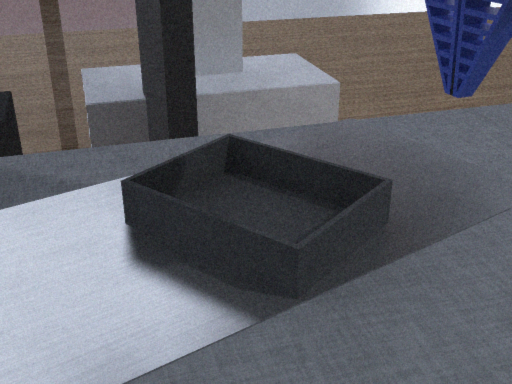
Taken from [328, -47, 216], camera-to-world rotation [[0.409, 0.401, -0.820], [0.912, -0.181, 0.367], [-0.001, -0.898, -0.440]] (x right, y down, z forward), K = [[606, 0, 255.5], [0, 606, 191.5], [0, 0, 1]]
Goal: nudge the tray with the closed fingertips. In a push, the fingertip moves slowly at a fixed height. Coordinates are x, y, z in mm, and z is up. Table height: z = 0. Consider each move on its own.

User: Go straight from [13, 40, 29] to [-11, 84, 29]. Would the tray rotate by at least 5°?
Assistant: No

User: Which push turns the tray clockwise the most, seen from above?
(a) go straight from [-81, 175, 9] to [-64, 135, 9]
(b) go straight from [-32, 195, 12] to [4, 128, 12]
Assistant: (b)

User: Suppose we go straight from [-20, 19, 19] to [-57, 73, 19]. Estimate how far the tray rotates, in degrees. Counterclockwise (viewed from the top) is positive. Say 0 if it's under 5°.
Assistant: -24

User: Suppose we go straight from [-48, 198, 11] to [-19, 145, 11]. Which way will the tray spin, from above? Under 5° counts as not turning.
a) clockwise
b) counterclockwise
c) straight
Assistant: a

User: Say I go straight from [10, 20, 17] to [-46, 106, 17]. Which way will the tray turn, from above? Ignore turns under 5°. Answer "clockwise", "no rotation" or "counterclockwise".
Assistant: clockwise
